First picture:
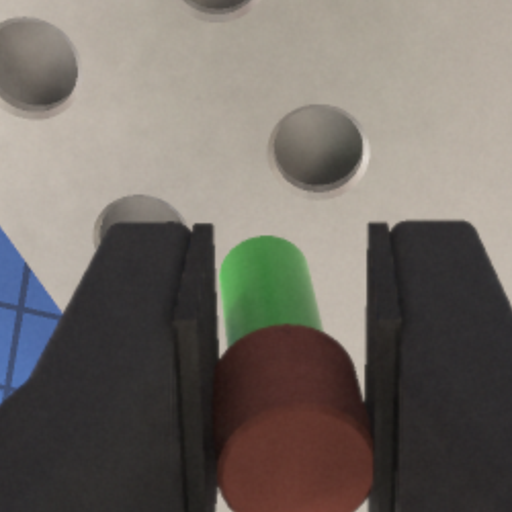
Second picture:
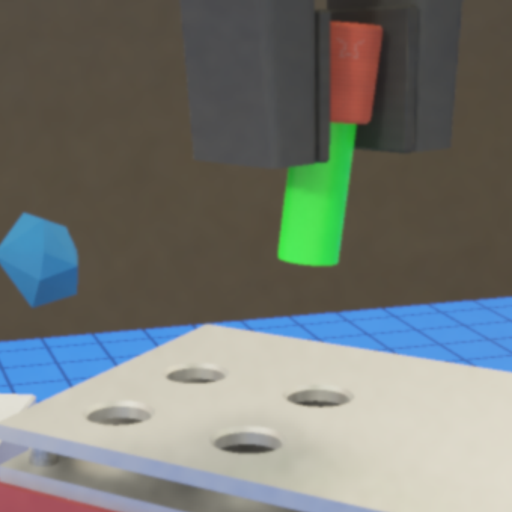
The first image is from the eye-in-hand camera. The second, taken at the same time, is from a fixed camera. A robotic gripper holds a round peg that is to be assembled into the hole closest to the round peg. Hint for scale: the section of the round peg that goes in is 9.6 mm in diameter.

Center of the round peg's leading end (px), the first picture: [264, 276]
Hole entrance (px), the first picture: [318, 153]
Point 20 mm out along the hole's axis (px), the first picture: [319, 226]
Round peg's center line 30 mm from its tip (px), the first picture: [292, 439]
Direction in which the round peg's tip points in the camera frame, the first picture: [-0.10, -0.54, 0.84]
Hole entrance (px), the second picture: [318, 395]
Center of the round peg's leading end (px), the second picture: [307, 259]
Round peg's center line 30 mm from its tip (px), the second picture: [333, 59]
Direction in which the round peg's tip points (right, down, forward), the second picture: [-0.08, 0.92, 0.38]
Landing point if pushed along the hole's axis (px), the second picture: [302, 407]
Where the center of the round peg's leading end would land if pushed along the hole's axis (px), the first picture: [270, 179]
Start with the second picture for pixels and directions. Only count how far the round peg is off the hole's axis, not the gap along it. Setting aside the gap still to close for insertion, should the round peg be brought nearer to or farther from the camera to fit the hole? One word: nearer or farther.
farther
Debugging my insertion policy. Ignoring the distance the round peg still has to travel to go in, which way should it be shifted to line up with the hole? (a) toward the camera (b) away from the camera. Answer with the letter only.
b
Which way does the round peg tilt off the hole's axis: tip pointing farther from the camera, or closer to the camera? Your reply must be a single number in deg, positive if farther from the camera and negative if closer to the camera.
-4
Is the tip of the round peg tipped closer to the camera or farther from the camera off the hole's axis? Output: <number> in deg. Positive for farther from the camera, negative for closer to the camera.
-4
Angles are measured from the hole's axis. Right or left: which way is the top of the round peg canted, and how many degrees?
Right, 5 degrees
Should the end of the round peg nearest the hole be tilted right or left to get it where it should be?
right
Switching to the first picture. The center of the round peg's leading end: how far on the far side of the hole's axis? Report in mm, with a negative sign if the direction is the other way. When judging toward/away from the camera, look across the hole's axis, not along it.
+4
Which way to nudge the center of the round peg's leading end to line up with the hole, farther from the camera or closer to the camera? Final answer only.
Closer
